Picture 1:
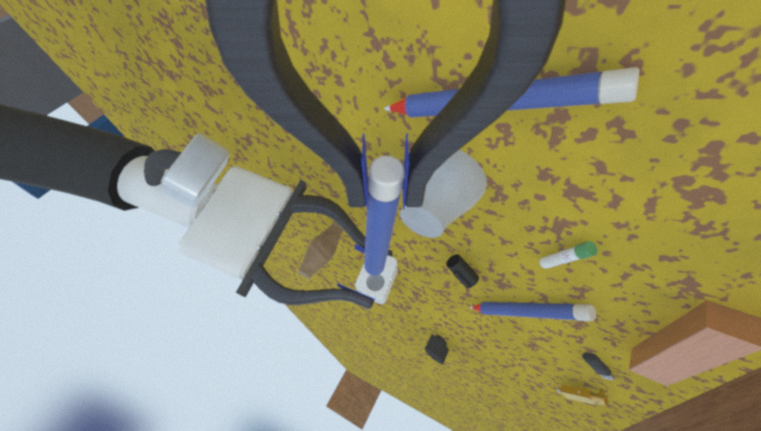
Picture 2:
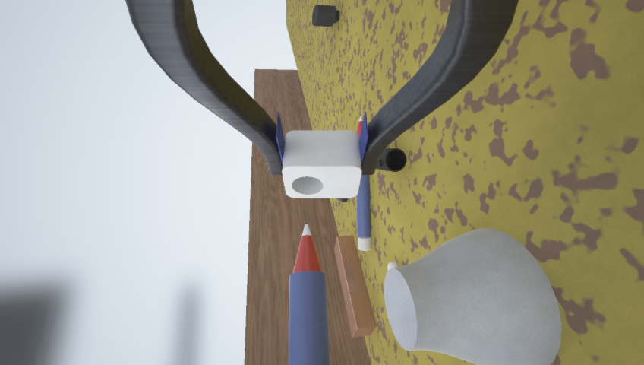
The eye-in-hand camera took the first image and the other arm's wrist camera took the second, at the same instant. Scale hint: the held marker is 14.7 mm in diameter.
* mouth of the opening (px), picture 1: (375, 282)
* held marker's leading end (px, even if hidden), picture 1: (373, 274)
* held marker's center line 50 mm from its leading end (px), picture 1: (376, 251)
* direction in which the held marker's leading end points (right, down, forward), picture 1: [-0.06, 0.45, 0.89]
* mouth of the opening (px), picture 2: (307, 186)
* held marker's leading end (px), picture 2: (306, 225)
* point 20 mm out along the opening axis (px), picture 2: (306, 222)
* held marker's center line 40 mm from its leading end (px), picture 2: (308, 325)
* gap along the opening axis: 21 mm
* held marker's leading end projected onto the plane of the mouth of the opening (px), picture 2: (307, 185)
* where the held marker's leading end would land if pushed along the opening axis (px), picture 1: (375, 281)

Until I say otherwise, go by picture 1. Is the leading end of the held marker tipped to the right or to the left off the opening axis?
left

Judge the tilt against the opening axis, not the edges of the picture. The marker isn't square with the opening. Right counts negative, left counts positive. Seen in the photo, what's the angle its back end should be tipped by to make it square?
6.5°

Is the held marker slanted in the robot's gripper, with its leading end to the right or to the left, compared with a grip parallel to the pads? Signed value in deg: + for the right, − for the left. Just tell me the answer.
-4.2
